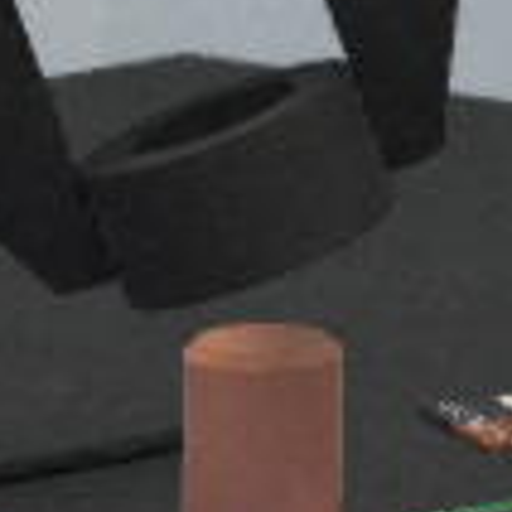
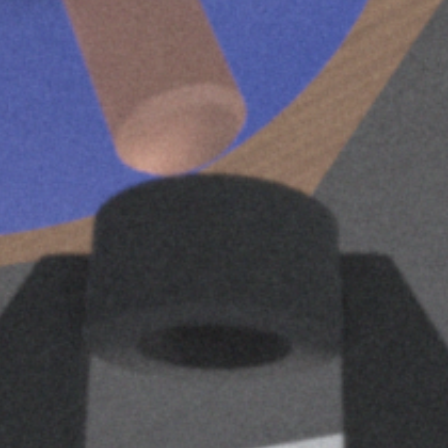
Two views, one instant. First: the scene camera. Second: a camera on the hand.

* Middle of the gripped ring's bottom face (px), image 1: (263, 249)
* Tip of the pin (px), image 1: (262, 338)
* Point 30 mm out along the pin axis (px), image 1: (263, 127)
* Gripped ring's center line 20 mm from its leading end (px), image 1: (213, 117)
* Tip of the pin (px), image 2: (186, 140)
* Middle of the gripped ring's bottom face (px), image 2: (217, 233)
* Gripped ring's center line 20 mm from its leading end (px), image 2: (214, 348)
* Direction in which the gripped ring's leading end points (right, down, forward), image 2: [0.00, -0.94, 0.35]
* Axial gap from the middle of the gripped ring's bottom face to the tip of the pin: 14.1 mm
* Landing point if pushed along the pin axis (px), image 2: (189, 164)
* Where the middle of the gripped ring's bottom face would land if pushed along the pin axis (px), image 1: (263, 350)

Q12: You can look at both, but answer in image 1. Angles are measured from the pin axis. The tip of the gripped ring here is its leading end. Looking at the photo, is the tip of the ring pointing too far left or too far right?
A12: It's pointing too far right.

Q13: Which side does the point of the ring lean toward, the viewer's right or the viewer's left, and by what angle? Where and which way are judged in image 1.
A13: The viewer's right, 21°

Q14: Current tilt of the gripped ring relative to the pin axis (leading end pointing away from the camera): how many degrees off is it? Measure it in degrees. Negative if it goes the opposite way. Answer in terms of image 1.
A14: 1

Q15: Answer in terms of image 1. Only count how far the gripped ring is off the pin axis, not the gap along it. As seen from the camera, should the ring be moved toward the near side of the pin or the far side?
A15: far

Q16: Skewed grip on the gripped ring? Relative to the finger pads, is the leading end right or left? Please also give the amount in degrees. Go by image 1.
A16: 0°

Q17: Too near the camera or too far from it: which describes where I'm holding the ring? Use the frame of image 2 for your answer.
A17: Too far from it.

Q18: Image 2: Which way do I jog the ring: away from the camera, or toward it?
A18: toward
